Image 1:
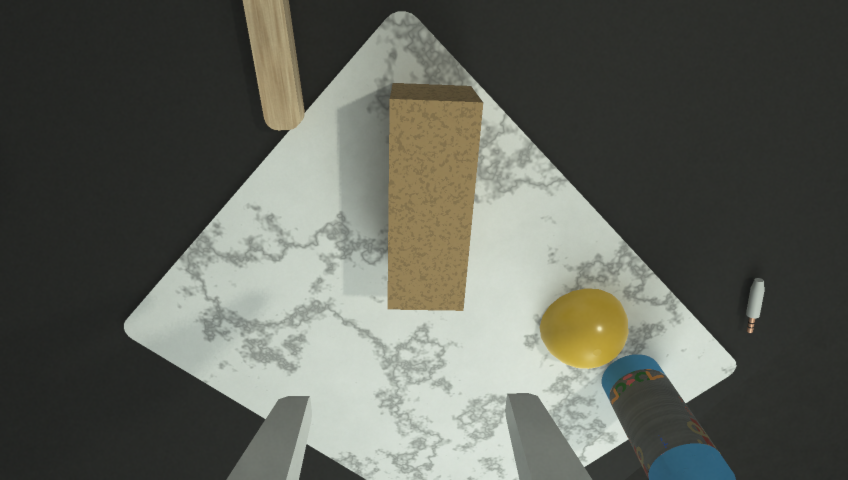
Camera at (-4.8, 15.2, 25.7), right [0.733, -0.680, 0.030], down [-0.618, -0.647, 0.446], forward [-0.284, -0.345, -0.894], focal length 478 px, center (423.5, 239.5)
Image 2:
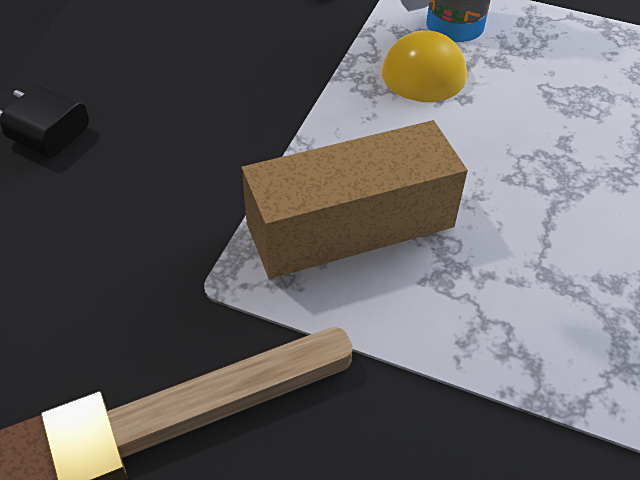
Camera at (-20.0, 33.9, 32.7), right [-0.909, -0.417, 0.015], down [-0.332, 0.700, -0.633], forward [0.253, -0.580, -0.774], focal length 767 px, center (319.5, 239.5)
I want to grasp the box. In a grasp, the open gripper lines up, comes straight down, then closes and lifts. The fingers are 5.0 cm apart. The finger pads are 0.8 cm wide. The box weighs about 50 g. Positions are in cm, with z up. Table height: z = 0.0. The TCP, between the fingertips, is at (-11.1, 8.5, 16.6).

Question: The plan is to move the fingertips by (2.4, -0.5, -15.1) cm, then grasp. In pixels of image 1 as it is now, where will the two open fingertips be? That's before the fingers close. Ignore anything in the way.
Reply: (400, 170) and (495, 170)

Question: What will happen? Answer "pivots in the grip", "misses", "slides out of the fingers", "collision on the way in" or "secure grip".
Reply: collision on the way in

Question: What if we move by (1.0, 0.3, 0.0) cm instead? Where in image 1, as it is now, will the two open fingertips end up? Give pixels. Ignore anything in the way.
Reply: (330, 377) and (531, 375)

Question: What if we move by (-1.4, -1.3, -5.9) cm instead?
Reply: (340, 326) and (470, 325)

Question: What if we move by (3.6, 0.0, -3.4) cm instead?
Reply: (411, 255) and (577, 254)

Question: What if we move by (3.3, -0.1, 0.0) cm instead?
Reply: (407, 335) and (615, 333)

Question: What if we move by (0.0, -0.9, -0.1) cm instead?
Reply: (338, 419) and (526, 416)

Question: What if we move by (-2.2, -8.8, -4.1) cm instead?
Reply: (457, 469) and (578, 467)
